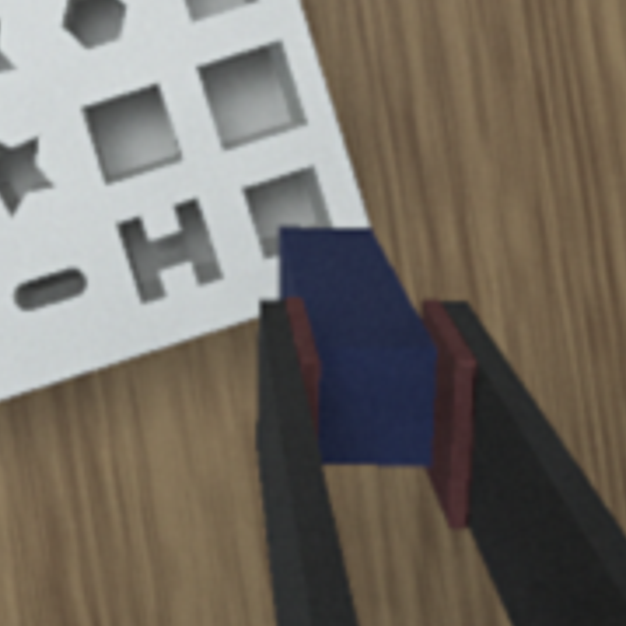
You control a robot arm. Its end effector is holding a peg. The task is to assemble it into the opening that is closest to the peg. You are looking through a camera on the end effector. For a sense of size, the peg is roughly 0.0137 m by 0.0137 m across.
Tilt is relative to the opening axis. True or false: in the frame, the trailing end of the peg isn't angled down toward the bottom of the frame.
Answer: False

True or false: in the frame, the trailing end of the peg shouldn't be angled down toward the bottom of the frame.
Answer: True

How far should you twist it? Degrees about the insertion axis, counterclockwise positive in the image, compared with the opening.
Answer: +18

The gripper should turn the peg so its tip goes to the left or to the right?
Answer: So the tip goes to the left.

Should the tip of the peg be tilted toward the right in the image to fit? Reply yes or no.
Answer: no

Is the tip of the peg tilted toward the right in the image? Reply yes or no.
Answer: yes

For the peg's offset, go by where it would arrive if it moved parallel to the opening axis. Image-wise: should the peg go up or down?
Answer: Up

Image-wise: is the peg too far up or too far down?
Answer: Too far down

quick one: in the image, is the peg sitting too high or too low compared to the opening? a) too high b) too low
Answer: b
